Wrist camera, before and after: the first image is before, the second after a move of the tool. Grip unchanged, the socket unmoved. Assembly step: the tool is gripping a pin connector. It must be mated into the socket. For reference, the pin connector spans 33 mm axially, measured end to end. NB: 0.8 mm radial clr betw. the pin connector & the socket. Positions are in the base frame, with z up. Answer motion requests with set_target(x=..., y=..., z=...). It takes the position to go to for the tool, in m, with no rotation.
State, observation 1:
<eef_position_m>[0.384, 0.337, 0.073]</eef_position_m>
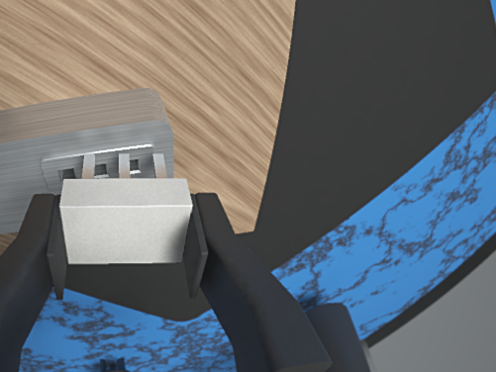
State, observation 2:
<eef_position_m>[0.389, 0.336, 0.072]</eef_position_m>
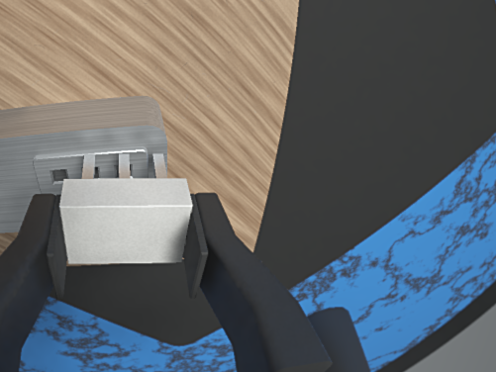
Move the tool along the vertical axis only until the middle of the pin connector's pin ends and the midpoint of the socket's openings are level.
set_target(x=0.389, y=0.336, z=0.071)
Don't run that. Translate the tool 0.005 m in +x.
set_target(x=0.394, y=0.336, z=0.072)
